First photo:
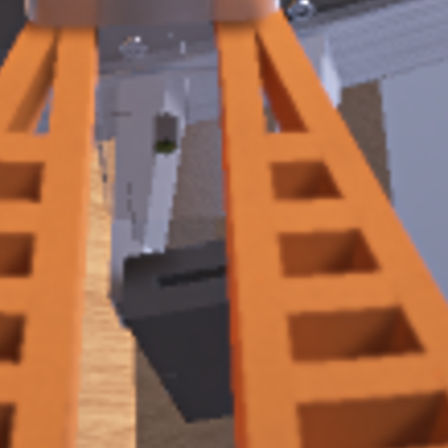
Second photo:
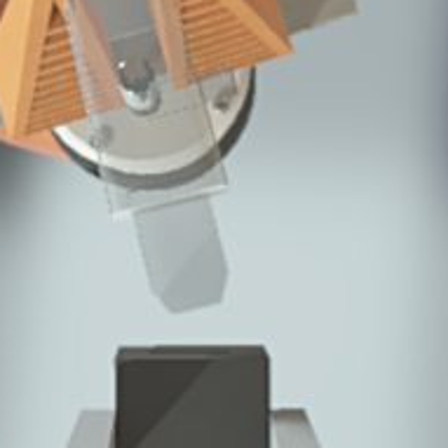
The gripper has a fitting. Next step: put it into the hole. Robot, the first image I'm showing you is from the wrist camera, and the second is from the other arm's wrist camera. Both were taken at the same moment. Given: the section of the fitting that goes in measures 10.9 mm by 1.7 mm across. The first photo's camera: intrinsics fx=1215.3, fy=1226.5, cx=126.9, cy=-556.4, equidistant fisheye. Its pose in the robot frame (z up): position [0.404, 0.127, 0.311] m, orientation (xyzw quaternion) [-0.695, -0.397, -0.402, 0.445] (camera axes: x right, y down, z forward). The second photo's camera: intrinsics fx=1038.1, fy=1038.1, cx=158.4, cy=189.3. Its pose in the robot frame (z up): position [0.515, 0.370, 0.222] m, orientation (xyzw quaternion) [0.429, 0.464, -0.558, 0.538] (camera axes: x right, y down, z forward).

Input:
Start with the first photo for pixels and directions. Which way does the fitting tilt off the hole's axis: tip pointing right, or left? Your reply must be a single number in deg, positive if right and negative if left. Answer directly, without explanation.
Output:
-9
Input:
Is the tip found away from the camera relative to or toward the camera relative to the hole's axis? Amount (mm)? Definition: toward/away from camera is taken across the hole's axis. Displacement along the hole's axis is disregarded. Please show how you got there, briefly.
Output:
The first photo: tip at (176, 245), hole at (194, 275)
The second photo: tip at (197, 309), hole at (191, 351)
Let g be the gap along the axis, d the offset away from the first photo's camera, and s the offset to the right in the first photo
s ≈ -0.4 mm
In the first photo it looks 5.0 mm out along the axis: 0.64 g + 0.77 d = 5.0
In the second photo it looks 5.8 mm out along the axis: 0.99 g - 0.15 d - 0.05 s = 5.8
Solving: g = 6.1 mm, d = 1.5 mm
Answer: 1.5 mm away
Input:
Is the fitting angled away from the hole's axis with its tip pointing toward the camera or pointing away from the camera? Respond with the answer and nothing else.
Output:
Away
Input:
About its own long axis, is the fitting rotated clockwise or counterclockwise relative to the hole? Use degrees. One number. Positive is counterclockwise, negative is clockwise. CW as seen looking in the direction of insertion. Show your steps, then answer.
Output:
Across its tip, its midline runs from (150, 246) to (202, 244)
Matched to the hole, that would run from (150, 247) to (202, 244)
So it's rolled about 1° clockwise
Answer: -1
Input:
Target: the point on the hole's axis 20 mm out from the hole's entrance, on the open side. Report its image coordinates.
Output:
(152, 190)
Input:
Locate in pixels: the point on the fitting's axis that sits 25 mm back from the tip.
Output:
(168, 153)
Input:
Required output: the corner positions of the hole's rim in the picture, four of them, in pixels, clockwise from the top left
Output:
(155, 277), (233, 262), (234, 273), (155, 288)
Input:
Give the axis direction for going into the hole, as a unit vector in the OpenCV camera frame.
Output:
[0.30, 0.93, 0.22]
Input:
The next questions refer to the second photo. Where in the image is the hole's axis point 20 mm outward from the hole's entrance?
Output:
(190, 208)
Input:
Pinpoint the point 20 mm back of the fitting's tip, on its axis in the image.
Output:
(162, 171)
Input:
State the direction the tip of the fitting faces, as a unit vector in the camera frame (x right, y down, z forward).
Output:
[0.24, 0.95, -0.18]
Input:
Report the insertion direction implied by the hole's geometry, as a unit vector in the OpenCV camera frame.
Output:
[0.01, 1.00, 0.01]
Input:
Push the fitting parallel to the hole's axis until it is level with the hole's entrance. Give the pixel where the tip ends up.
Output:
(197, 353)
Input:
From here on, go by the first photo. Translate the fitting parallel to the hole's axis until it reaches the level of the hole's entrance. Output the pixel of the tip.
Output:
(188, 270)
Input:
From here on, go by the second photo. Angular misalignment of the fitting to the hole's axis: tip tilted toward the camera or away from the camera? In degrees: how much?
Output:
10 degrees toward
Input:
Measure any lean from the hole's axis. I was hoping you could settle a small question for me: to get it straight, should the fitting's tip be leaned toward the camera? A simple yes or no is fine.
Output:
No
